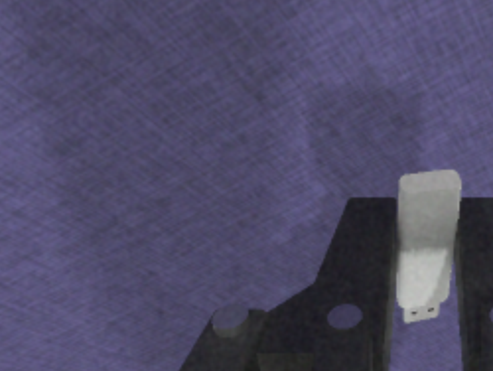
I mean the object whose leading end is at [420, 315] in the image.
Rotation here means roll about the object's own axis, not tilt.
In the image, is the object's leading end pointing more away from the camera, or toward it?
away
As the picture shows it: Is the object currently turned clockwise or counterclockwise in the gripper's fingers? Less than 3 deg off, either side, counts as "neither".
counterclockwise
